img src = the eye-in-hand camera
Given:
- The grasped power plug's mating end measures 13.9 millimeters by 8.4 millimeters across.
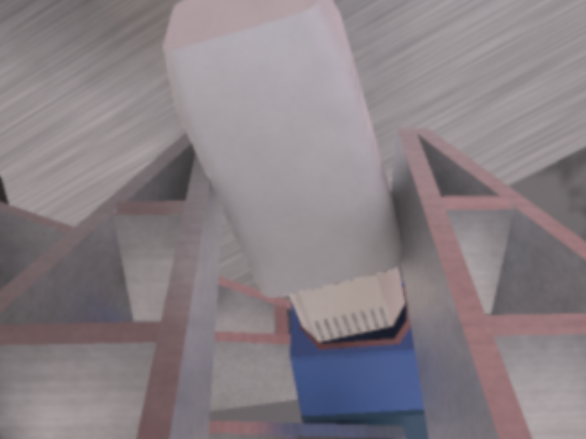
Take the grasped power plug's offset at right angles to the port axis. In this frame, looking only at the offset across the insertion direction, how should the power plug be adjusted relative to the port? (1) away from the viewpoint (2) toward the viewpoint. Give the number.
1

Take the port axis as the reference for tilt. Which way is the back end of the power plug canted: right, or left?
It's canted left.

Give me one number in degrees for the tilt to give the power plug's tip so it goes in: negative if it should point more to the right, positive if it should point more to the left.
+10.0°

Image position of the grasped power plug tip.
(353, 311)

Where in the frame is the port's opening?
(356, 317)

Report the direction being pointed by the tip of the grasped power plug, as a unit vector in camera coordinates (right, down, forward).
[0.29, 0.76, 0.58]

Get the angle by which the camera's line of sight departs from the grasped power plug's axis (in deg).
44.5 degrees

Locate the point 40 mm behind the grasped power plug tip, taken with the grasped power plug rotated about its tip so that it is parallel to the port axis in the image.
(324, 35)

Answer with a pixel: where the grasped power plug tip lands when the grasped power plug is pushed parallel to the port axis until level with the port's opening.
(356, 347)
